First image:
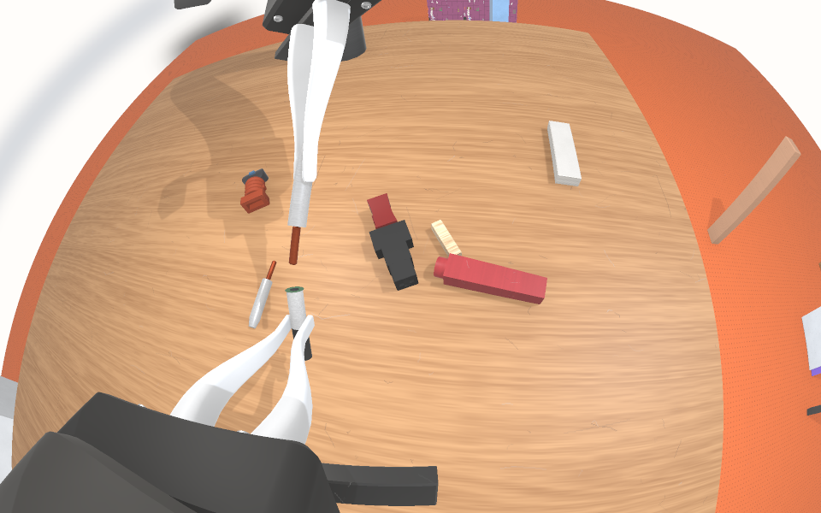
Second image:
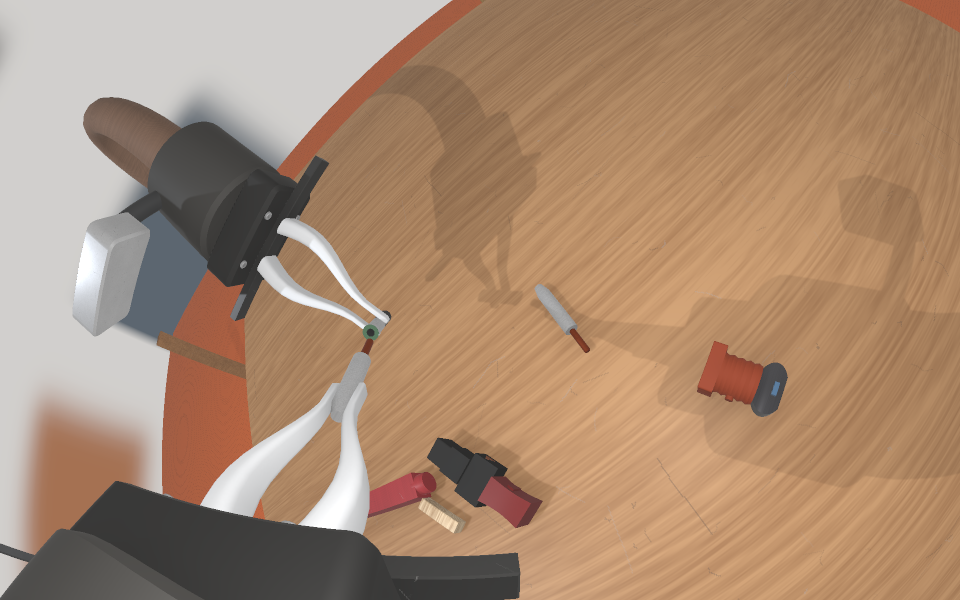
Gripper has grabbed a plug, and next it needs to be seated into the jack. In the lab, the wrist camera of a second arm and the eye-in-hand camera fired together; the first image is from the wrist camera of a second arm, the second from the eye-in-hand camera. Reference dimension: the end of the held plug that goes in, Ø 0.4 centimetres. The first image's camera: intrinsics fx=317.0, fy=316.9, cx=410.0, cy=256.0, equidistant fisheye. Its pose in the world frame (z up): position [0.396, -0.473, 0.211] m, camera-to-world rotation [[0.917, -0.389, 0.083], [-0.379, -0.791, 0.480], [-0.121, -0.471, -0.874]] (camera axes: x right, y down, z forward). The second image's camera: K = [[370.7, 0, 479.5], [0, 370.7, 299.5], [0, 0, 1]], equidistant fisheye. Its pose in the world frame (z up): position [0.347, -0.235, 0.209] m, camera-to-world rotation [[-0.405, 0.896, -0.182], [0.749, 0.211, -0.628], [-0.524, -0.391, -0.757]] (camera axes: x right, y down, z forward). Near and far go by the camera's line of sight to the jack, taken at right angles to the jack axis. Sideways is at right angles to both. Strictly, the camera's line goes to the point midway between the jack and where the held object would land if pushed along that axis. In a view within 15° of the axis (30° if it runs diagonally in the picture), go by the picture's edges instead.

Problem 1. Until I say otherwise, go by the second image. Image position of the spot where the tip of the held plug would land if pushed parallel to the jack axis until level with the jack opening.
(375, 334)
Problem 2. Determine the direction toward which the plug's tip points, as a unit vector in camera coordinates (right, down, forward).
[-0.04, -0.39, 0.92]
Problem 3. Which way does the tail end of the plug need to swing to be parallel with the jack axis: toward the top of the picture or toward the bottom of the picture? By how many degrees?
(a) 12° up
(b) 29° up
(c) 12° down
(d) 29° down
a
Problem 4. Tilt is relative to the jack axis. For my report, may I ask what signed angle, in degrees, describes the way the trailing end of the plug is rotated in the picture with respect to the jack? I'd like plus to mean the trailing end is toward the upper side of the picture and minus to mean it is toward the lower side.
-12°
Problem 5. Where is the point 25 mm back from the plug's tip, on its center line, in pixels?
(358, 368)
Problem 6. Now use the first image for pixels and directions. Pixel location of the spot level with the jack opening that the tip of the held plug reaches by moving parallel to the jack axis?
(295, 287)
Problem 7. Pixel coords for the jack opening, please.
(294, 289)
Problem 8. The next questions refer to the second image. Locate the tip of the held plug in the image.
(370, 341)
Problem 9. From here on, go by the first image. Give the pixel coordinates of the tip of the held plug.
(292, 264)
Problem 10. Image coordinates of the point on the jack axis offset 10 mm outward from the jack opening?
(292, 268)
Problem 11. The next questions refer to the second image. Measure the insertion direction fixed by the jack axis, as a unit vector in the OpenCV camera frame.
[-0.03, -0.20, 0.98]
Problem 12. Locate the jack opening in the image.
(370, 332)
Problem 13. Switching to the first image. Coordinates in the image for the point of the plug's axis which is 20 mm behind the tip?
(297, 221)
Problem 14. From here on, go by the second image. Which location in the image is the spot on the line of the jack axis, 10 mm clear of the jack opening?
(365, 338)
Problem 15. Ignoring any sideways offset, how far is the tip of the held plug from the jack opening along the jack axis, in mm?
11.5 mm
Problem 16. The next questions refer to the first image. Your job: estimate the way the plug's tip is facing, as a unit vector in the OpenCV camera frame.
[-0.14, 0.99, 0.09]
